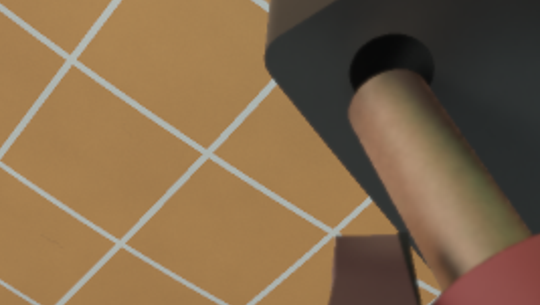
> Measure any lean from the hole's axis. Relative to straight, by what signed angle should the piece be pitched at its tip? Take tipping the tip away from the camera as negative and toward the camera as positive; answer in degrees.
-13°
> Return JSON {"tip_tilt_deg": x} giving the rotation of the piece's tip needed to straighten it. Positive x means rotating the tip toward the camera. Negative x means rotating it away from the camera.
{"tip_tilt_deg": -13}
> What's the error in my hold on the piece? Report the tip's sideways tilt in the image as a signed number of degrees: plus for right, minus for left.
-14°
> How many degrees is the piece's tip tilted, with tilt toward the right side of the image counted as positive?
-14°
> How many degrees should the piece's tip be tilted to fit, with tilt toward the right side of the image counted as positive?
14°
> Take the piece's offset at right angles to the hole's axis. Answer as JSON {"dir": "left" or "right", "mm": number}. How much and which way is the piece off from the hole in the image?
{"dir": "left", "mm": 1}
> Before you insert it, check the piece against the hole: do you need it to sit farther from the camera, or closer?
Closer
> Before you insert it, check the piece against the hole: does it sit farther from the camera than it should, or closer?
Farther
